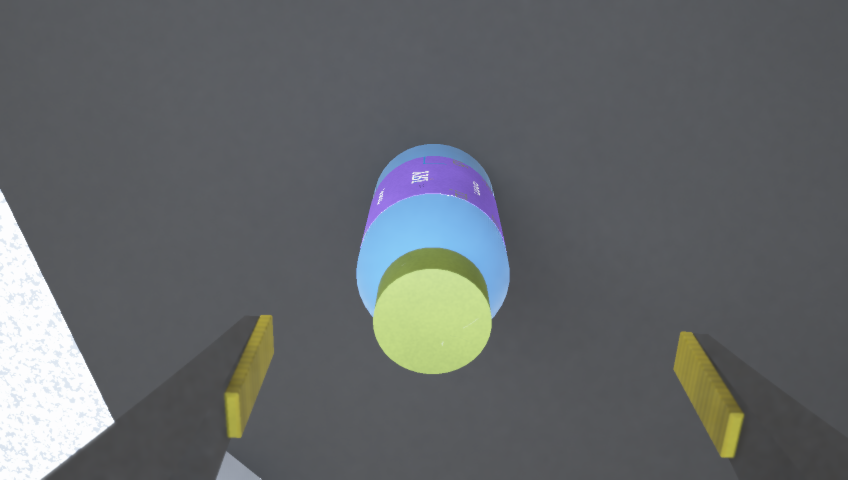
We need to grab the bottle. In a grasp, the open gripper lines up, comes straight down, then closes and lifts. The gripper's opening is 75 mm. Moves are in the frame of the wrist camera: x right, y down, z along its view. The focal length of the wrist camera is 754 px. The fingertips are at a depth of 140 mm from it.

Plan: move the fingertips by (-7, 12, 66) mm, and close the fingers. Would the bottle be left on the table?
Yes

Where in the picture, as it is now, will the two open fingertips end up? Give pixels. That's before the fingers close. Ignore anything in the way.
(296, 348) and (569, 359)

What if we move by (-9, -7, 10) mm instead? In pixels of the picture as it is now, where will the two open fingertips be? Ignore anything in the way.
(237, 291) and (611, 306)
